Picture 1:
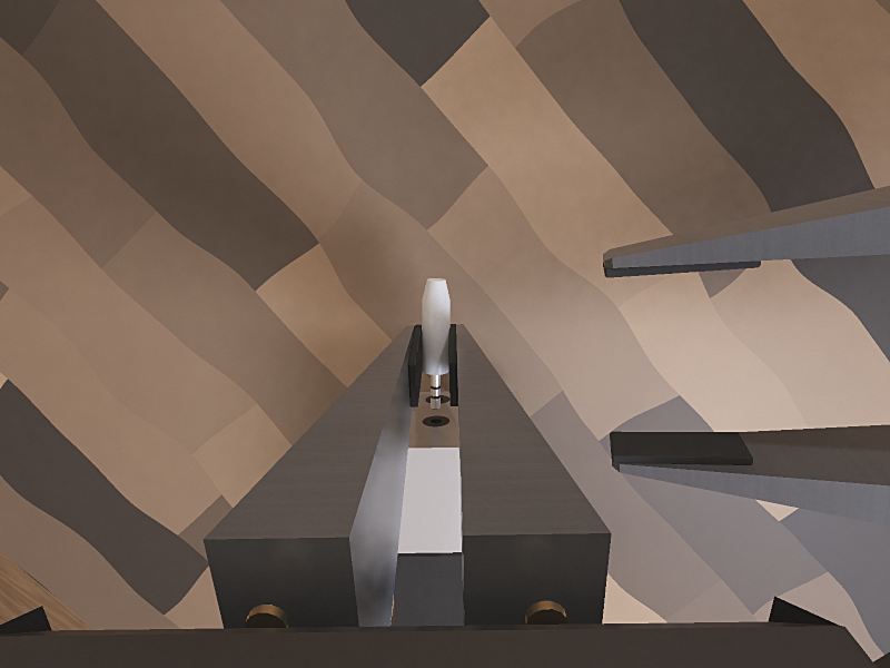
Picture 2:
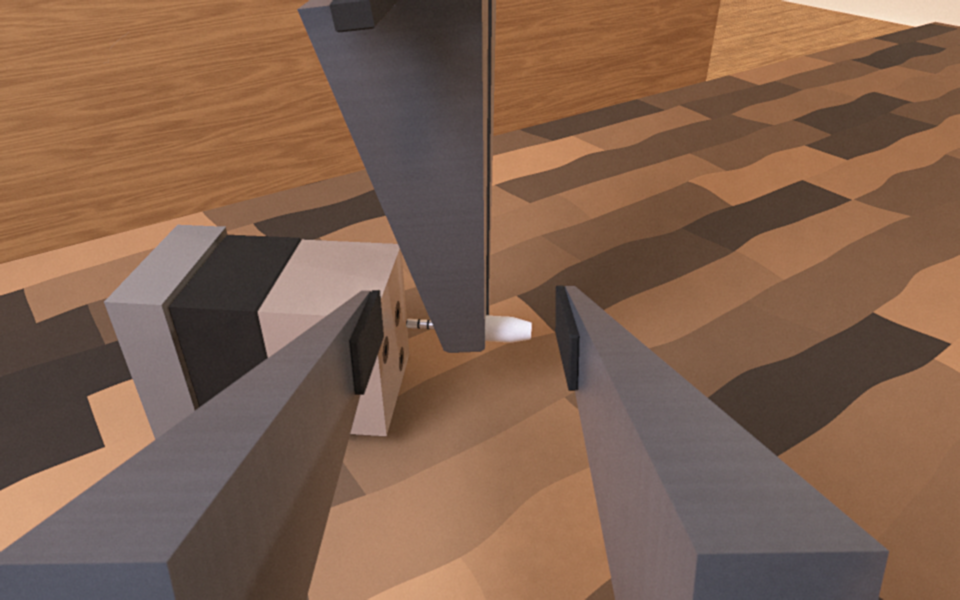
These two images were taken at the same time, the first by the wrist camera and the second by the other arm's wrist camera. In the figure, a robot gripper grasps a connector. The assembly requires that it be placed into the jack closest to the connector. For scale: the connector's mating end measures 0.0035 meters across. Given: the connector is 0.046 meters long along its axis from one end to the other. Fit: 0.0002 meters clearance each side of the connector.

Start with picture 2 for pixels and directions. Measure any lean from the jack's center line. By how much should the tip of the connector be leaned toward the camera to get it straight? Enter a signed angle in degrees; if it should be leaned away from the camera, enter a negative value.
2°
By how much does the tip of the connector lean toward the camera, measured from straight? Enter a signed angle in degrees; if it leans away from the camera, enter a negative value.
-2°
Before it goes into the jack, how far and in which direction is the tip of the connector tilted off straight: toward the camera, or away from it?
2° away from the camera
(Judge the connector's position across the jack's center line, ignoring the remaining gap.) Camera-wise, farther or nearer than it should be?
Farther
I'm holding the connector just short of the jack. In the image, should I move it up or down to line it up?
up
